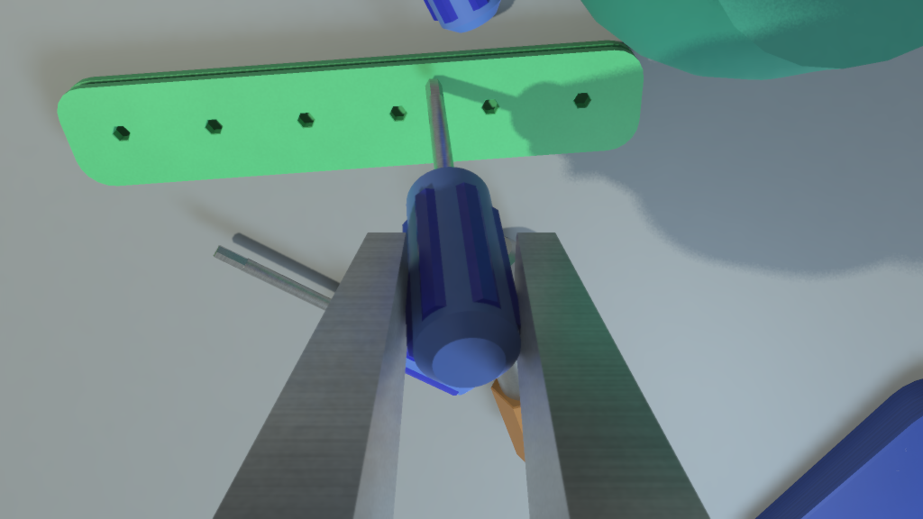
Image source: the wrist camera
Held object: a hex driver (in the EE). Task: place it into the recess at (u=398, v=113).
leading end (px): (433,85)
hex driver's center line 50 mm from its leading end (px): (446,184)
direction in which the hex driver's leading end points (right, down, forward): [-0.09, -0.63, 0.77]
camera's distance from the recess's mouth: 20.5 cm
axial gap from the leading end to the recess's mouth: 2.9 mm
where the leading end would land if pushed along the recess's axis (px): (433,81)

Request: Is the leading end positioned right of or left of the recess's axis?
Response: right

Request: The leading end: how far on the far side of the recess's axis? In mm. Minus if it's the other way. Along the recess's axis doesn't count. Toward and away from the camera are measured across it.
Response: -10.1

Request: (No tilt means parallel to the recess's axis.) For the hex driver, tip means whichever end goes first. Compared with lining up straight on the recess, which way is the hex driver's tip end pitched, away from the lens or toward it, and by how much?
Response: Toward the lens, 4°

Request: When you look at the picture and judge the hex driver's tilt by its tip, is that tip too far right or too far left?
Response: The tip is too far left.

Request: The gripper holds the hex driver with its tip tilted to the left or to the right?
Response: The tip is tilted to the left.
